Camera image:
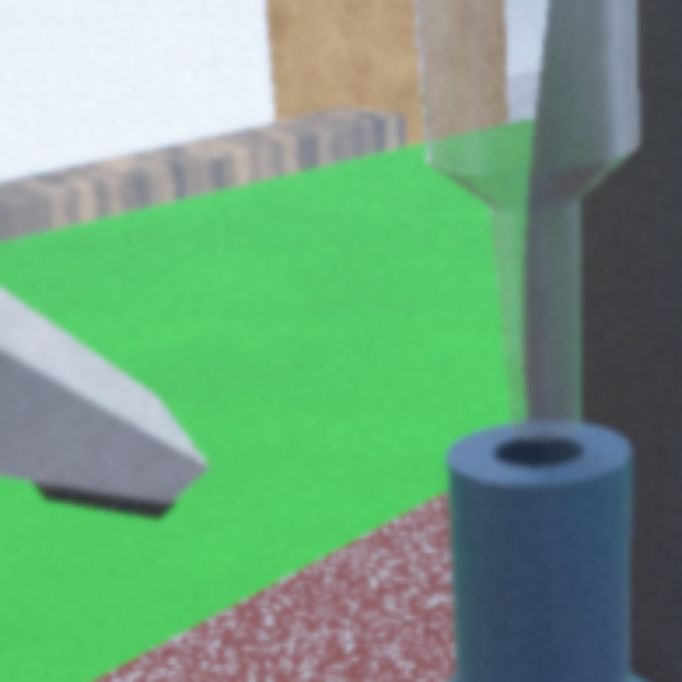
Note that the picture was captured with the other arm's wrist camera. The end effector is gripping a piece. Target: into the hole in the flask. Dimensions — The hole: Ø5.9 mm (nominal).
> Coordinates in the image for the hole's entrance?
(537, 451)
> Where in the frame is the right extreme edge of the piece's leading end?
(580, 426)
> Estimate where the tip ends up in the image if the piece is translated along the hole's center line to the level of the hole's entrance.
(546, 441)
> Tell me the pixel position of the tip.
(545, 428)
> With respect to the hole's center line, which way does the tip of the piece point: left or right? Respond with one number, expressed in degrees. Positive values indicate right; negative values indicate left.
2
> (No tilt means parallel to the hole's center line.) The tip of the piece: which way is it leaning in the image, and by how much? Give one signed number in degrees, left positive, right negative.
-2°
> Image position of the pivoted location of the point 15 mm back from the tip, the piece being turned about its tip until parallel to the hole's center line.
(542, 197)
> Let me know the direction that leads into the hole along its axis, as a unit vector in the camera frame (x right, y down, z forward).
[0.07, 0.89, 0.46]
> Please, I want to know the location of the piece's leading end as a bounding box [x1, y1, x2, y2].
[512, 417, 579, 440]
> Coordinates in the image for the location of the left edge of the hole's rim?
(492, 453)
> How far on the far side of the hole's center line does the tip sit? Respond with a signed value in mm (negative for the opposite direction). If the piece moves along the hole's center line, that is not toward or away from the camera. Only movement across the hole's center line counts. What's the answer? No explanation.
1.8
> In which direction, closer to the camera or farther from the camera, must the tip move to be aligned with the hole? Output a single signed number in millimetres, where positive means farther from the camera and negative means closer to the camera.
-1.8
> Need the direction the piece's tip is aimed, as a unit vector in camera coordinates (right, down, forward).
[0.11, 0.88, 0.46]
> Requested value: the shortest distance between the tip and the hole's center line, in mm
1.9
